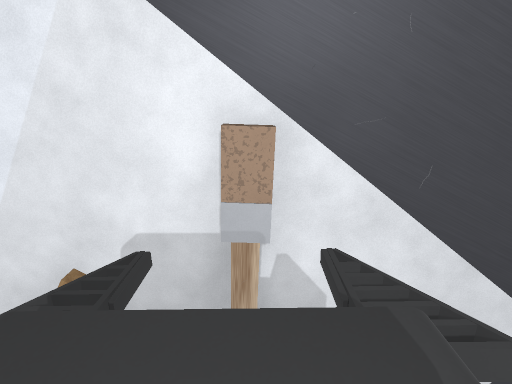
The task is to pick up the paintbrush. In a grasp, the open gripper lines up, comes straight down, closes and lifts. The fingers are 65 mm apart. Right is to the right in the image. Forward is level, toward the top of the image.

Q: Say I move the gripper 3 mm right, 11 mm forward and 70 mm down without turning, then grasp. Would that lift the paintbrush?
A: Yes.

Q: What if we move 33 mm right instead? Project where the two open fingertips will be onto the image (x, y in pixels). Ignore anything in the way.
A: (235, 258) and (405, 255)

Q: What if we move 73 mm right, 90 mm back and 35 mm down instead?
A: (311, 360) and (421, 359)

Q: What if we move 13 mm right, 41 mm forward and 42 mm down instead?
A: (201, 138) and (336, 135)

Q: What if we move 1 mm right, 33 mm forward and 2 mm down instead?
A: (147, 172) and (328, 169)

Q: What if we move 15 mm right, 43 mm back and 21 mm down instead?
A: (205, 311) and (335, 309)

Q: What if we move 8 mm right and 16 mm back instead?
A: (175, 292) and (336, 290)

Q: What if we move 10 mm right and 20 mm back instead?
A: (180, 302) and (340, 300)

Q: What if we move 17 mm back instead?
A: (157, 295) and (318, 293)
